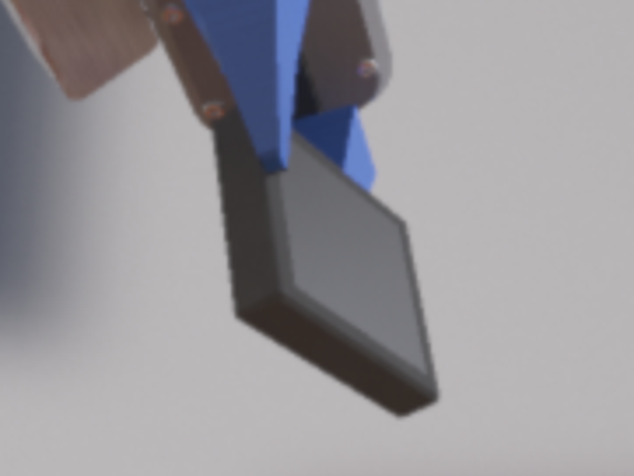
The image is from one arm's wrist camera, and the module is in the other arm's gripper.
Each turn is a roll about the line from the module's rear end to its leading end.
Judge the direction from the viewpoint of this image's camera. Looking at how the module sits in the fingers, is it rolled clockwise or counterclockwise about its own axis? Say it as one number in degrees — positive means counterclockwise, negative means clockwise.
22
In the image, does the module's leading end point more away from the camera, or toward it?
toward
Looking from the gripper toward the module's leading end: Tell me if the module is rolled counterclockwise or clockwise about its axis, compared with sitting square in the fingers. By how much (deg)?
clockwise, 22 deg
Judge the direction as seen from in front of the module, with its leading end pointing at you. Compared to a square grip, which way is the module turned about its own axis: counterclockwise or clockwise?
counterclockwise
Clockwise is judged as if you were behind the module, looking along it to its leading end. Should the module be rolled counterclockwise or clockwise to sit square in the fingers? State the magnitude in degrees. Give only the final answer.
counterclockwise, 22 deg
